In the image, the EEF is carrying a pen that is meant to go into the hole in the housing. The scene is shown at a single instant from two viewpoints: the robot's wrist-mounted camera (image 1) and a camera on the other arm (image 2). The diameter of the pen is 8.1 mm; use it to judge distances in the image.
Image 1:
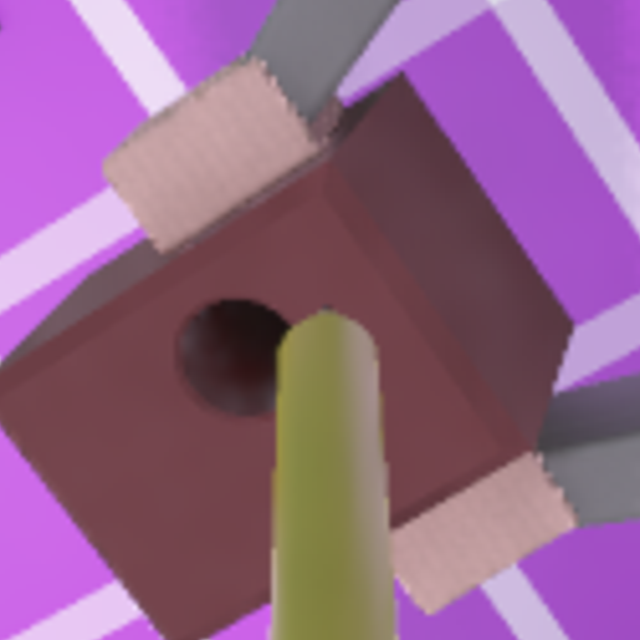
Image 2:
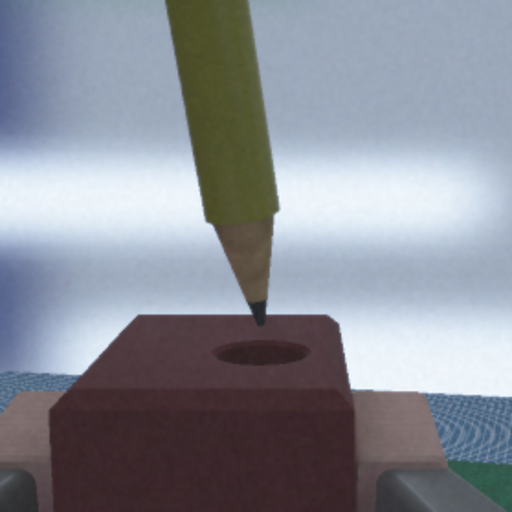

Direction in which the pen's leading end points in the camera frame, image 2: [0.14, 0.94, 0.32]
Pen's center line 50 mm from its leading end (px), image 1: (332, 548)
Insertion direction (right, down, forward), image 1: [0.10, -0.39, 0.92]
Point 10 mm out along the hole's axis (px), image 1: (214, 396)
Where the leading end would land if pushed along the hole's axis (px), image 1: (340, 289)
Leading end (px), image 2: (261, 325)
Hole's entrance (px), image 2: (261, 352)
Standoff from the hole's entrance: 6.2 mm
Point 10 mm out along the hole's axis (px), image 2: (260, 273)
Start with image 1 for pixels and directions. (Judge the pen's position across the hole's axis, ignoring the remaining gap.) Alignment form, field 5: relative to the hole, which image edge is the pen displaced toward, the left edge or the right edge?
Right edge
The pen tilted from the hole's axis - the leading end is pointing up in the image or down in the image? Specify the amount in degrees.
Up, 2 deg
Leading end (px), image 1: (327, 310)
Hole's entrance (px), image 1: (240, 360)
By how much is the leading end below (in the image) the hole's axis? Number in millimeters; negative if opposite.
-7.0
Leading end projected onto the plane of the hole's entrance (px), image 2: (261, 378)
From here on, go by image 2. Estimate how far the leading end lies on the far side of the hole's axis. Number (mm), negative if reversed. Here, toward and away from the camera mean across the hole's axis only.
-11.9
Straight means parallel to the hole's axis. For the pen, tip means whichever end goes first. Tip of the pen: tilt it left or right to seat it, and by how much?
Left by 8°
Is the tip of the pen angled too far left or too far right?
Too far right
